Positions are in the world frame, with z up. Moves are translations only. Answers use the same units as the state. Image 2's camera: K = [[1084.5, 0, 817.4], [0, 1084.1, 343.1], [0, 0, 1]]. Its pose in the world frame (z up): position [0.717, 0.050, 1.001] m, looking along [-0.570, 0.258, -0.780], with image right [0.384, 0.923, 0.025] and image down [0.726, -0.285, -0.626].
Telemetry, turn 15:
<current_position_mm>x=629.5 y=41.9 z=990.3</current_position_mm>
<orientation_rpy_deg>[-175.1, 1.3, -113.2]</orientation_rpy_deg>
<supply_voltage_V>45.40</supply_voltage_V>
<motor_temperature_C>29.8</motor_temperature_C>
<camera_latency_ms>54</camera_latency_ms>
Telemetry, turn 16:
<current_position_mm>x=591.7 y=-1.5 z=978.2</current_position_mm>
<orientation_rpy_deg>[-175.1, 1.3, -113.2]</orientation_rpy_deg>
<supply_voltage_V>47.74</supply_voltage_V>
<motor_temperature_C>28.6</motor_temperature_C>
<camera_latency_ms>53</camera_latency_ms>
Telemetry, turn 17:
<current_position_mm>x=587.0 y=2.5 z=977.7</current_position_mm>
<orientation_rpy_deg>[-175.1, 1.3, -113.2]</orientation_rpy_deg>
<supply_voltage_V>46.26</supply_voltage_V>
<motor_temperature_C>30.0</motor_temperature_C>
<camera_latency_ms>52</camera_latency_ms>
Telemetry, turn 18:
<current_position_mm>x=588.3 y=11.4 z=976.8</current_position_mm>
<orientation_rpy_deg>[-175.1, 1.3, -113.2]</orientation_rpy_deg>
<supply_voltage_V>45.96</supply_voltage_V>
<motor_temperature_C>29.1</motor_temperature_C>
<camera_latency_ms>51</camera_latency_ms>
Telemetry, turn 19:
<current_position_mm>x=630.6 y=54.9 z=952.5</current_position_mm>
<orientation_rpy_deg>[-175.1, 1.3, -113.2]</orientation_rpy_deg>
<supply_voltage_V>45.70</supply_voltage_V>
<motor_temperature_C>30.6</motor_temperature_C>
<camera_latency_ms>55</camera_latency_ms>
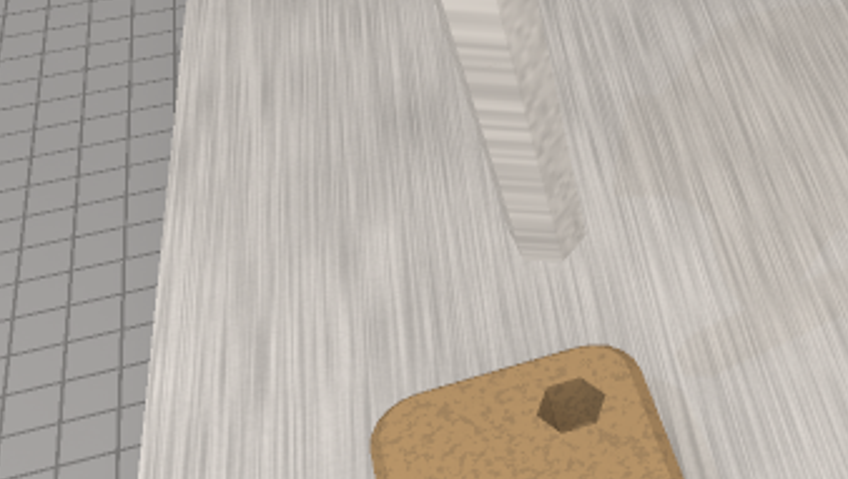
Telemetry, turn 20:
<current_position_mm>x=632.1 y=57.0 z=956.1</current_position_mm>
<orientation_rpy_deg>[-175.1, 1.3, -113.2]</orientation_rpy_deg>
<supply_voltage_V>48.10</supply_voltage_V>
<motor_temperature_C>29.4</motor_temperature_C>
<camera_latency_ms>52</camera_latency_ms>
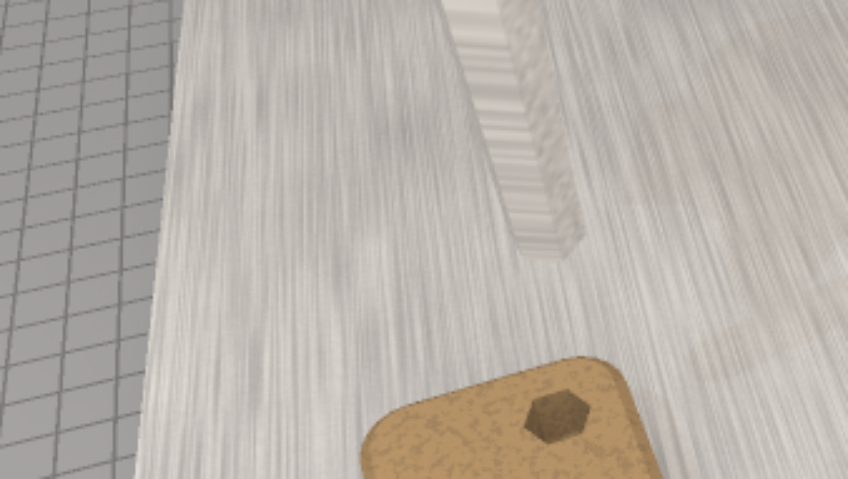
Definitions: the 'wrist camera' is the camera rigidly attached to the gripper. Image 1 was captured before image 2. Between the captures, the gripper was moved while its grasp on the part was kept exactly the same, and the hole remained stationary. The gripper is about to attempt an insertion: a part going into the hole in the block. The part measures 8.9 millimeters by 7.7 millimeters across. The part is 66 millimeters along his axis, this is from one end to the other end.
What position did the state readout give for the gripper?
x=632.1 y=57.0 z=956.1
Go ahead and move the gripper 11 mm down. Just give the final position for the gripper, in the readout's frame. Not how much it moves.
x=632.1 y=57.0 z=945.1
